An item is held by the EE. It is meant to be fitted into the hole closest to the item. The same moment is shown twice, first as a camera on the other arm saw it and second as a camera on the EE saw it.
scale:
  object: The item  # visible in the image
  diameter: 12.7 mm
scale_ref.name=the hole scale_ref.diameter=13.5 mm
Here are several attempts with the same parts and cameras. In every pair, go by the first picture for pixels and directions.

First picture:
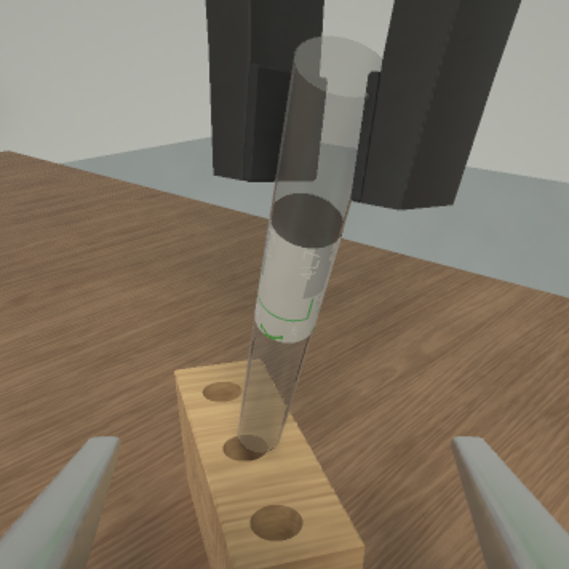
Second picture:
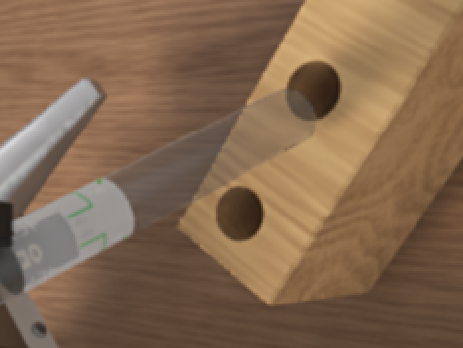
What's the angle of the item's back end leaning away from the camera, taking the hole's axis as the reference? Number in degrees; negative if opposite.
-28

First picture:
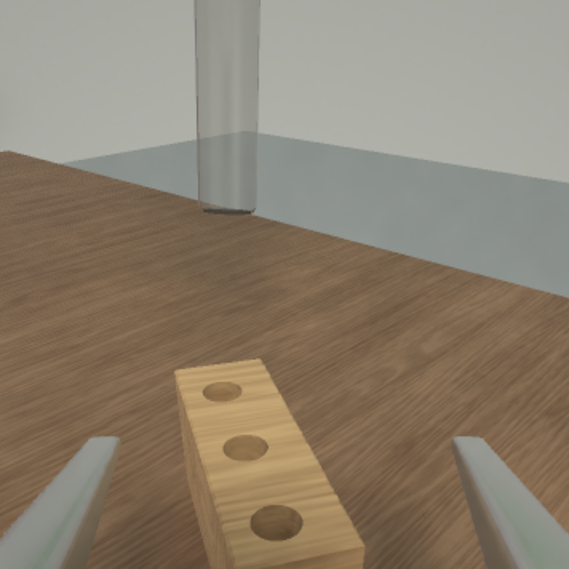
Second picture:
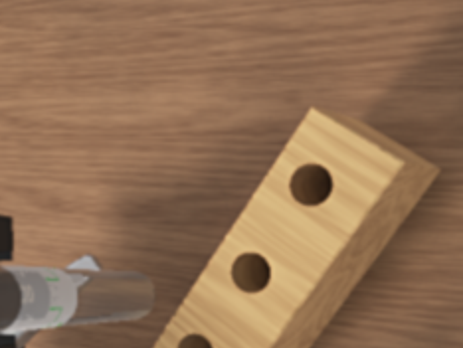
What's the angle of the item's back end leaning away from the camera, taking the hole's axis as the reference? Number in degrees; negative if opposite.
9

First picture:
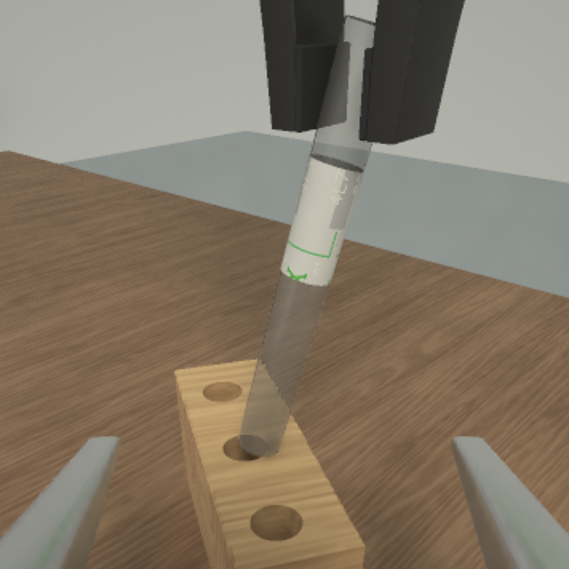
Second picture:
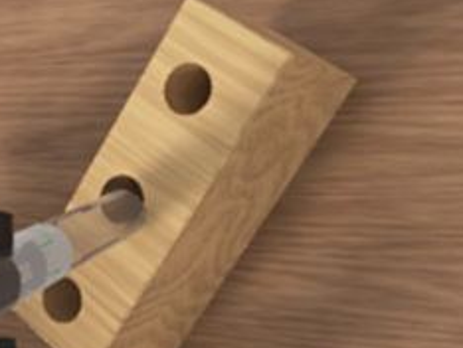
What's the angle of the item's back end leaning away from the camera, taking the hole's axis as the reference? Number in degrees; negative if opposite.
1

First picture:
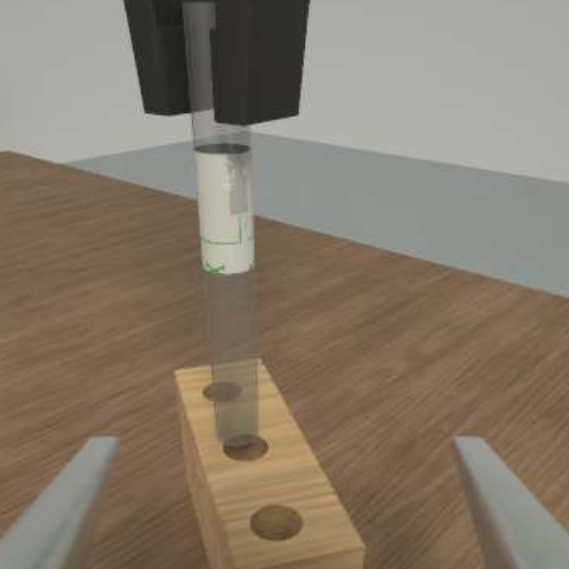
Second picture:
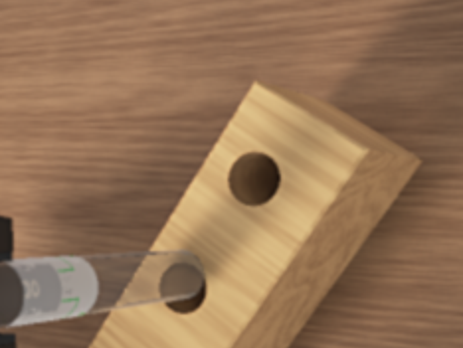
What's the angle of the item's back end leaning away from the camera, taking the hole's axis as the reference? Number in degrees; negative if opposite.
0

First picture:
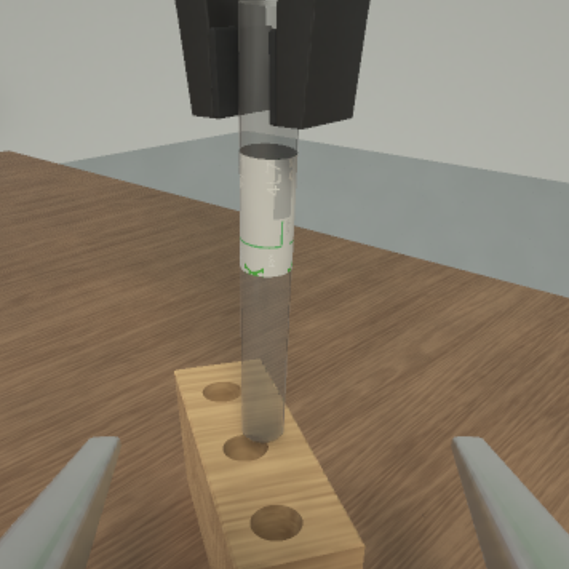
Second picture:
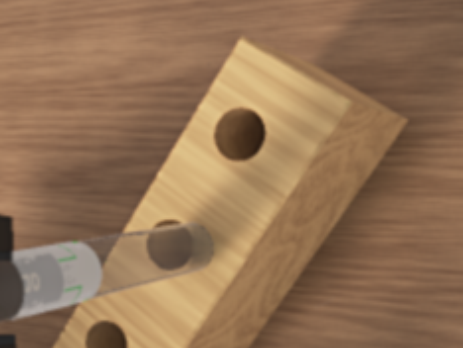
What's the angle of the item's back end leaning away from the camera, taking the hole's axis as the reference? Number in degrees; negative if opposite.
-4

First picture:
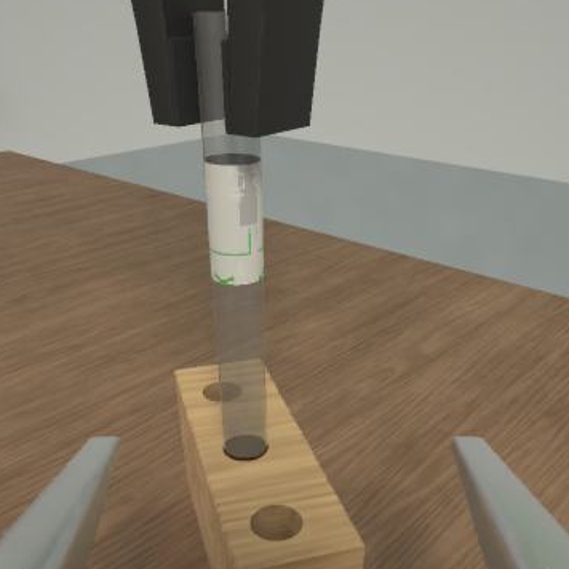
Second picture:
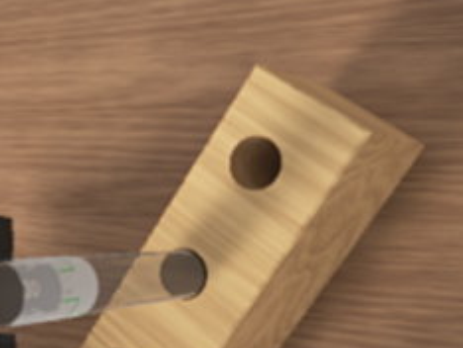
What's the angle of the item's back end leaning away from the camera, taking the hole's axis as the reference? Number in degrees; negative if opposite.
0
